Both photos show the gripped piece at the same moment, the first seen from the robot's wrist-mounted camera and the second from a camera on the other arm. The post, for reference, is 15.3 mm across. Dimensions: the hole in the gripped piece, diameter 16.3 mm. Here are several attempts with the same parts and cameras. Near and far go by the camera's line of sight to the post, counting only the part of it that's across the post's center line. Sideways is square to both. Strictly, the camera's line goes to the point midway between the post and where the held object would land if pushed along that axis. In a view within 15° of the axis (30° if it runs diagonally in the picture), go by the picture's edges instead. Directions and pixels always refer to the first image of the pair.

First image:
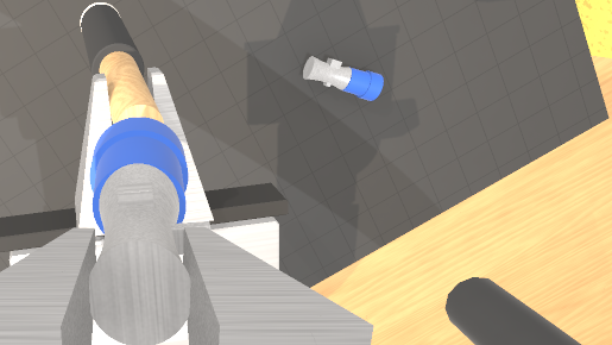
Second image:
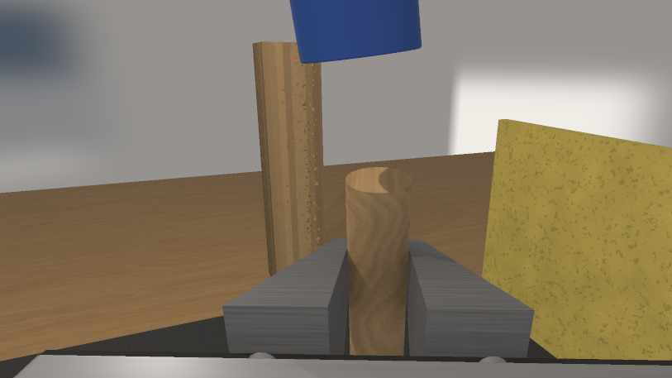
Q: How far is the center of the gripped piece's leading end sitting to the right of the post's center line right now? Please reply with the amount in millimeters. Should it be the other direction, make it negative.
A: -3
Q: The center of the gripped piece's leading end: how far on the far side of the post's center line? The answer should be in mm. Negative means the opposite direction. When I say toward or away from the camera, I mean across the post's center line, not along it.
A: -2
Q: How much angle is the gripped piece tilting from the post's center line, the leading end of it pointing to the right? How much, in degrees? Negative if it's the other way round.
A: 6

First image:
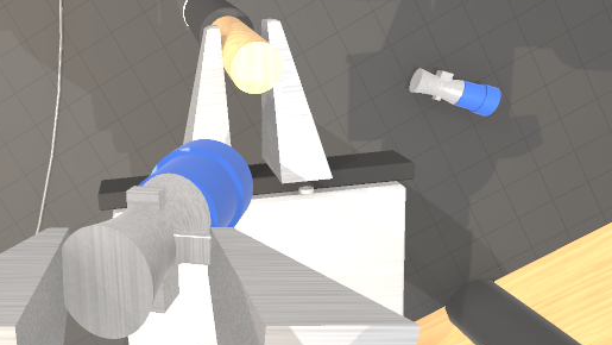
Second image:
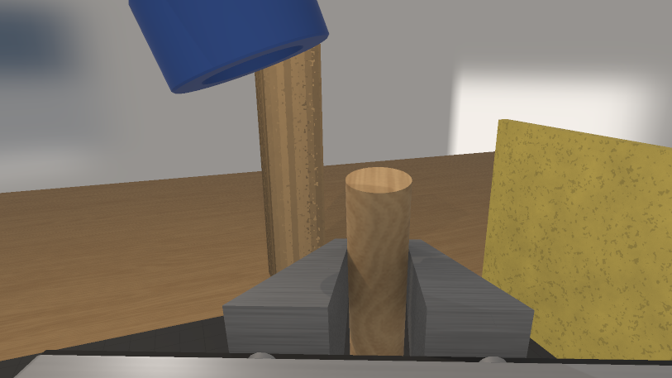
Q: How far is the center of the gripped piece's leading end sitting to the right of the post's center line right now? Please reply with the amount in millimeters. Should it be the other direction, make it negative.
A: -27
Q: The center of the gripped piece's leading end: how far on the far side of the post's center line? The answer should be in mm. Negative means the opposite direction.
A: 14
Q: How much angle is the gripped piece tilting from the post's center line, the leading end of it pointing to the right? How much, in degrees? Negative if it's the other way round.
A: 15

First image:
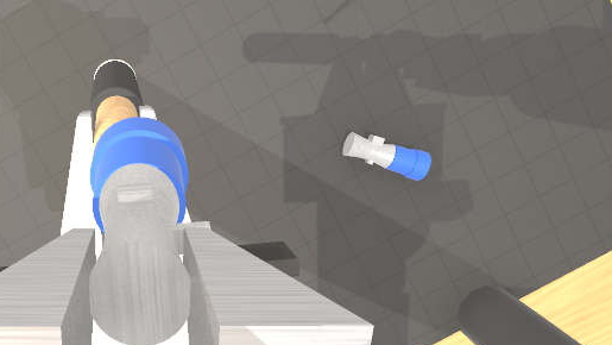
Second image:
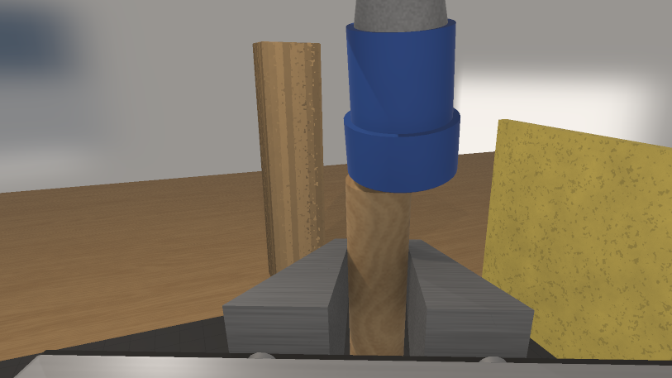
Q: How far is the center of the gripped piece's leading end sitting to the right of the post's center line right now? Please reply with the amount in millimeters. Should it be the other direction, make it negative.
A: 5
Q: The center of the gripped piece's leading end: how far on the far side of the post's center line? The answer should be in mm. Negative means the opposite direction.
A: -1
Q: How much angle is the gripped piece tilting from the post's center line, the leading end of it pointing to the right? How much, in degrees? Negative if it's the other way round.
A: 3

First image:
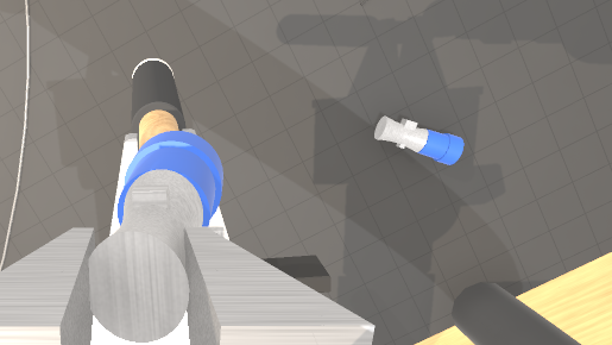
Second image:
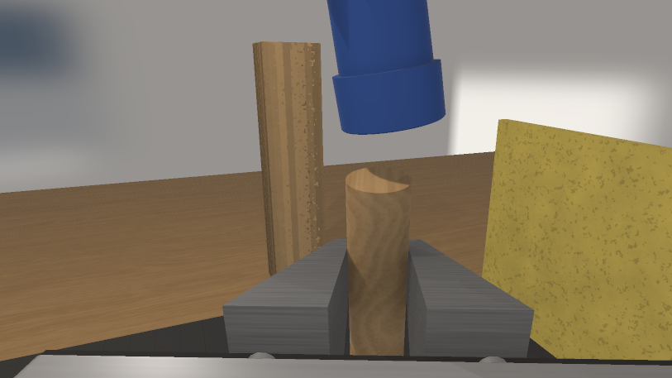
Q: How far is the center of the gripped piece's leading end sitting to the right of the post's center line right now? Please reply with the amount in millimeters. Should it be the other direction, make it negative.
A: 4
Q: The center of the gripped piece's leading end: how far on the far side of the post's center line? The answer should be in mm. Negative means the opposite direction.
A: -9
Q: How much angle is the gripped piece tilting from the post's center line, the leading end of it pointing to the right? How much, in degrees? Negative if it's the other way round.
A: 9
